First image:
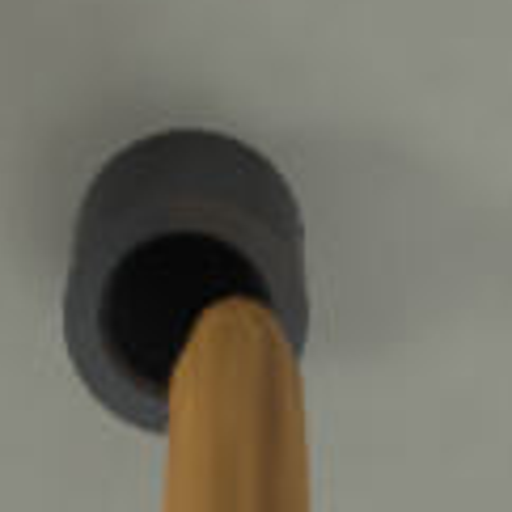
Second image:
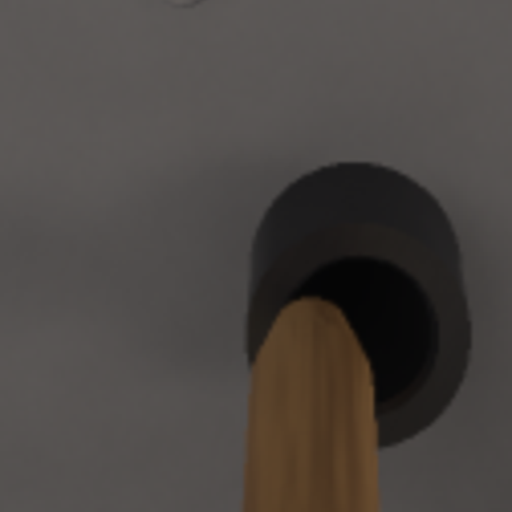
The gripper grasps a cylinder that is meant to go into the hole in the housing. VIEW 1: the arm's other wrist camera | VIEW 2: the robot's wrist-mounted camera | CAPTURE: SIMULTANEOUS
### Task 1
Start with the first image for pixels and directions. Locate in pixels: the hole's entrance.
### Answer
(185, 316)
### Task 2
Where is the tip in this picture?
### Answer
(237, 341)
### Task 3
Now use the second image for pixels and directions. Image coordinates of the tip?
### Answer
(311, 338)
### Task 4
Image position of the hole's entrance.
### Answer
(358, 336)
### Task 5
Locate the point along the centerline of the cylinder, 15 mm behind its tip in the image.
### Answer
(311, 490)
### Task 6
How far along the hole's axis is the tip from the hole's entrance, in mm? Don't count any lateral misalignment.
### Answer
1.4 mm
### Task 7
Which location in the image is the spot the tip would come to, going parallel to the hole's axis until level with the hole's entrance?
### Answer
(311, 326)
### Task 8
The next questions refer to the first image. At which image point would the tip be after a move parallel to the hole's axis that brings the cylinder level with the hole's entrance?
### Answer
(237, 327)
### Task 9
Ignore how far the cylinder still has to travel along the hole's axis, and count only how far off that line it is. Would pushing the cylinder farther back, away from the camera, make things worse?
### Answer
Yes
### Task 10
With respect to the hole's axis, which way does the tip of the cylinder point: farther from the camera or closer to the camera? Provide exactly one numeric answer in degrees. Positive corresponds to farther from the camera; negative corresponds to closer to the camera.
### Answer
0
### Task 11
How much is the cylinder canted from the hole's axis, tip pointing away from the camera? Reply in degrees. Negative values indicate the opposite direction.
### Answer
0
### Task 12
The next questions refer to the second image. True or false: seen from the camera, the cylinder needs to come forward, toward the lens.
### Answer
False
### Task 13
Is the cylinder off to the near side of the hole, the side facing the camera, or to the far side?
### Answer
near
